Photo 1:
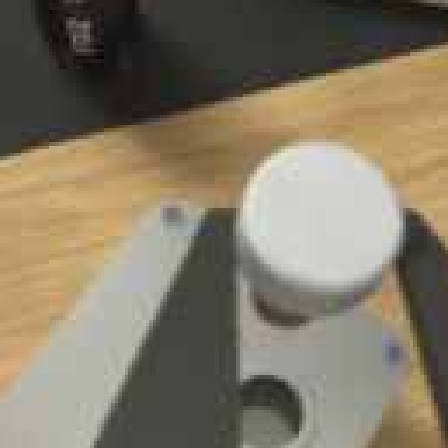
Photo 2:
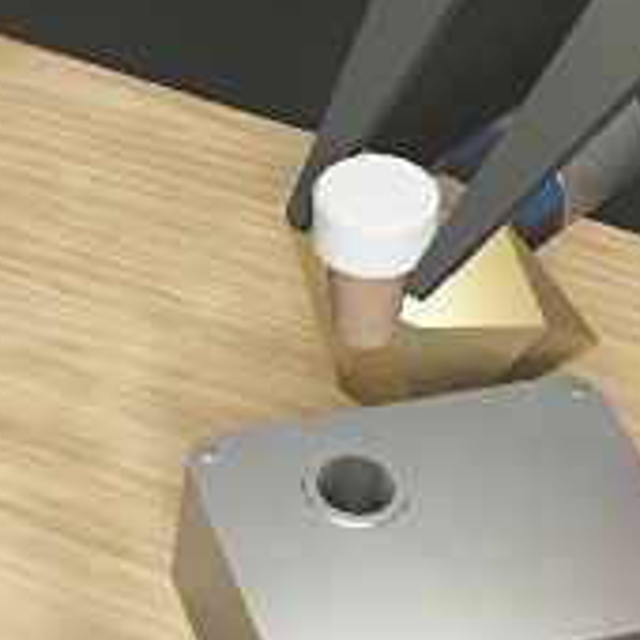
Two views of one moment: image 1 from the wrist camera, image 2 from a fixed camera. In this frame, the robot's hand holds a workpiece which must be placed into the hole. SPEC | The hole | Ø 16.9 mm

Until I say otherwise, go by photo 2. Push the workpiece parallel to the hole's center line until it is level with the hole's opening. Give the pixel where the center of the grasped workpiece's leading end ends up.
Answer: (326,505)

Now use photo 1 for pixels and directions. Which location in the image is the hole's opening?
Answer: (265,412)

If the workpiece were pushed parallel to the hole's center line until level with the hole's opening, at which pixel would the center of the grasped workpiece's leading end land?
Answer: (269,372)

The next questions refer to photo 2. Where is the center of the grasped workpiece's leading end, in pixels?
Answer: (365,327)

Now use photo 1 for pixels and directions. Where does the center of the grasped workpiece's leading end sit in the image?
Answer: (285,294)

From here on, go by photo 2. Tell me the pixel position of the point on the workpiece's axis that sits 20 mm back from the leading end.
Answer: (371,246)

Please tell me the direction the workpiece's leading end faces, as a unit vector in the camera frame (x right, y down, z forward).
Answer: [0.05, 0.70, 0.71]

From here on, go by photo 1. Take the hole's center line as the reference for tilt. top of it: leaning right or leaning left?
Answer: right

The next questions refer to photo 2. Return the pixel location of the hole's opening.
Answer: (355,485)

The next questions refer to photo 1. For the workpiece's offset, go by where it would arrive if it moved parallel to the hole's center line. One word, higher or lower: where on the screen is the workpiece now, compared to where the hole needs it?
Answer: higher

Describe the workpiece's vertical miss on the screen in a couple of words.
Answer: Too far up

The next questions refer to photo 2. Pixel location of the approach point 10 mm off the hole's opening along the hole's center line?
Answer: (362,453)

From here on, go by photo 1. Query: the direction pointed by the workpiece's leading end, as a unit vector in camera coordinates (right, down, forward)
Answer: [-0.11, 0.41, 0.91]
